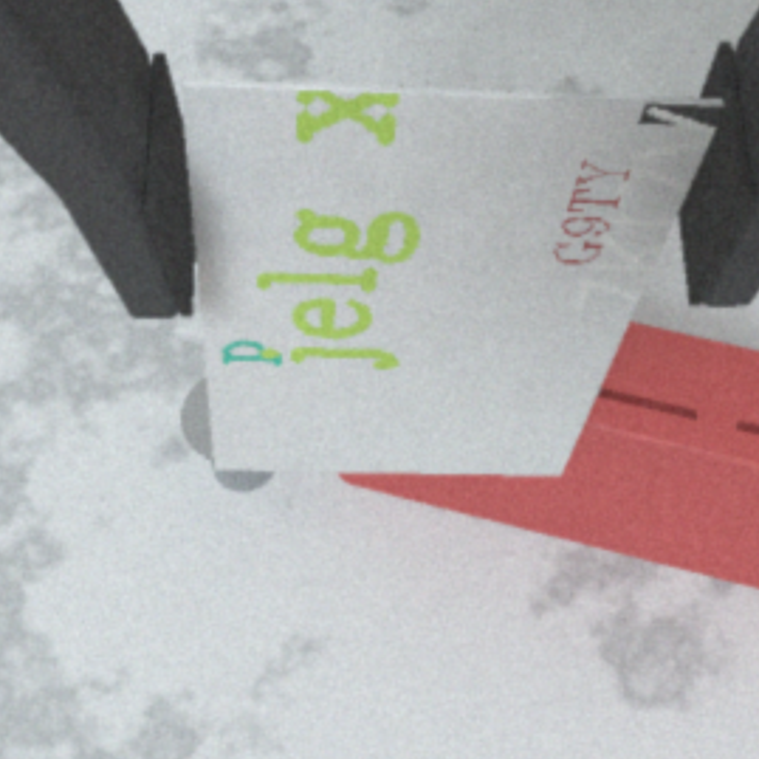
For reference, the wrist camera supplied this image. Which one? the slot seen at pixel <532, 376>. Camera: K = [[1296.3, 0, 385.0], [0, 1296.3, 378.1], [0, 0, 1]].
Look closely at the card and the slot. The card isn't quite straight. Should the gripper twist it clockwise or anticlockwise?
clockwise

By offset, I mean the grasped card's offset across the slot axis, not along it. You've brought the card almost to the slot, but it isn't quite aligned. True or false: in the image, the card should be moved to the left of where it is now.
False

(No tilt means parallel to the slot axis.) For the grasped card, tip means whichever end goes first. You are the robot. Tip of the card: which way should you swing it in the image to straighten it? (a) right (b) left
a

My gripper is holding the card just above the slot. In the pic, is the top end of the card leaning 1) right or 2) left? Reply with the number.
1

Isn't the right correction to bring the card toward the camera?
No

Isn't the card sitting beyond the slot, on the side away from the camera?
No

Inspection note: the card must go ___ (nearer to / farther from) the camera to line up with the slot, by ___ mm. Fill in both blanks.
Farther from, 22.2 mm
